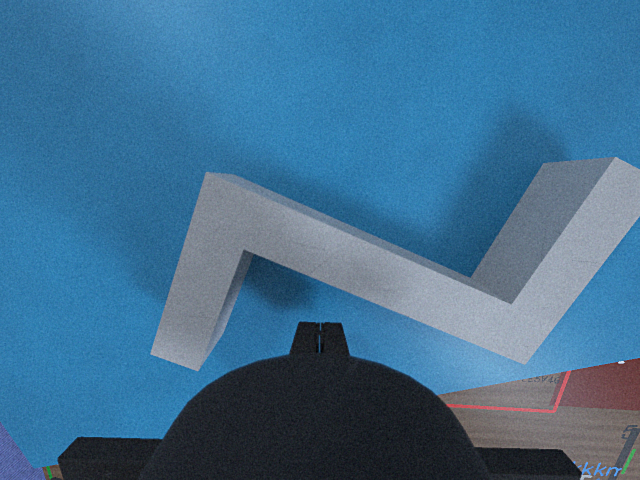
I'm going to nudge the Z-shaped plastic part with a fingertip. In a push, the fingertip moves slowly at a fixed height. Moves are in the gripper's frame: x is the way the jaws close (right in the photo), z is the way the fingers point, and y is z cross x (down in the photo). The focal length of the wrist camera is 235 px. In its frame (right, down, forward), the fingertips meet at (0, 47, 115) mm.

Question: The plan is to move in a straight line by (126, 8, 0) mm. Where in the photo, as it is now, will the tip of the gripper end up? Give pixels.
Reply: (575, 355)

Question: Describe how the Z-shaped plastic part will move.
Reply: It slides along with almost no turn.
